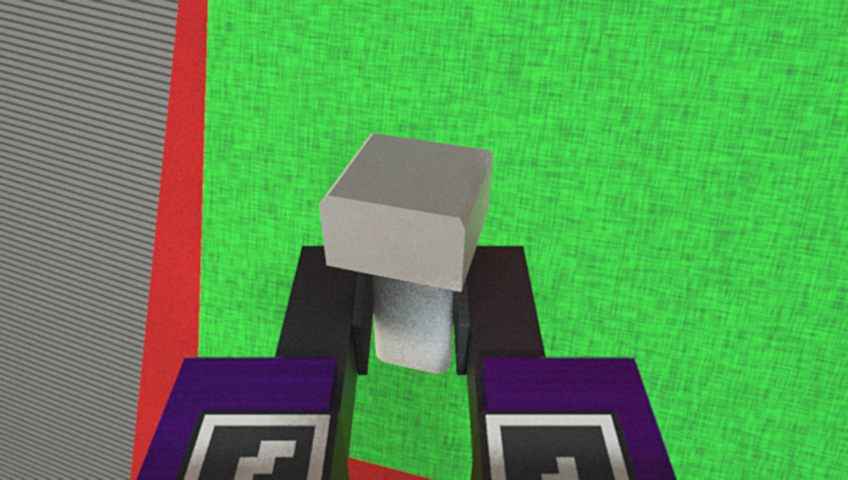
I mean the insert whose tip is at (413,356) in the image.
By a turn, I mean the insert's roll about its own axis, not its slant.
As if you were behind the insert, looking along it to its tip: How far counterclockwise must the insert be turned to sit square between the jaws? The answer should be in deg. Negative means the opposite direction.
16
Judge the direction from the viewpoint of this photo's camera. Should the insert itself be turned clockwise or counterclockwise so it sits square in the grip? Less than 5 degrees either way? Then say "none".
counterclockwise
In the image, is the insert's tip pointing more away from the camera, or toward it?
away
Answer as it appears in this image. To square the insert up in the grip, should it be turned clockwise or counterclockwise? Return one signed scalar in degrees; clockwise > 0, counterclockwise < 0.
-16
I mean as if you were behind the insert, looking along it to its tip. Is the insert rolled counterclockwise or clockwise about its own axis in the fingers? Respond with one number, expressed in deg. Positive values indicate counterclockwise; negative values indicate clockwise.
-16
